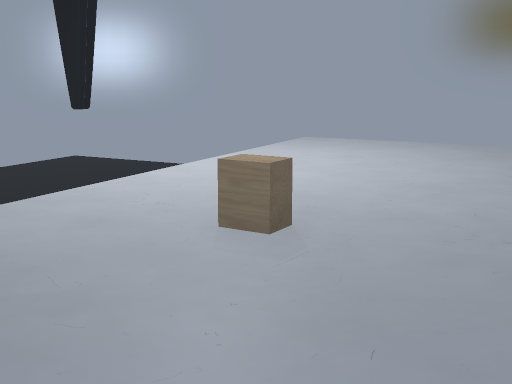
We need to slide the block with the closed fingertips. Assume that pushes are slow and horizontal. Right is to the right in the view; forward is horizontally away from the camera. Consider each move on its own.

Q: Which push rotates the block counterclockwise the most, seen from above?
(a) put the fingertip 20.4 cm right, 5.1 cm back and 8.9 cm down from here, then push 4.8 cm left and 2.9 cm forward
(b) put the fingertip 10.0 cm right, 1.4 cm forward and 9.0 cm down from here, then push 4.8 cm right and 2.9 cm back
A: (a)

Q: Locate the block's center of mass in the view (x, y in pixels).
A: (255, 192)

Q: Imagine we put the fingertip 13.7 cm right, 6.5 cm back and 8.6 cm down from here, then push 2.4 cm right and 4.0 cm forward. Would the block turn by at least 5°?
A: Yes

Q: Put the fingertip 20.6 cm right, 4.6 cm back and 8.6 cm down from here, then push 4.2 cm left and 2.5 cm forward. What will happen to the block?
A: It slides, and turns counterclockwise by about 20° (seen from above).

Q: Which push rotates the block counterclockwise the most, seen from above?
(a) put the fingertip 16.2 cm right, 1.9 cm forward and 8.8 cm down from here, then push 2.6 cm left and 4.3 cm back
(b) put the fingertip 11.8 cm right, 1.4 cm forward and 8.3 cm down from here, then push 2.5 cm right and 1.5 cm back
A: (a)

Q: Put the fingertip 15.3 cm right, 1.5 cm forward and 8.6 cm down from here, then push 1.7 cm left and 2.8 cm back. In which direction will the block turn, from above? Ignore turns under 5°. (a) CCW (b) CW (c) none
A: a
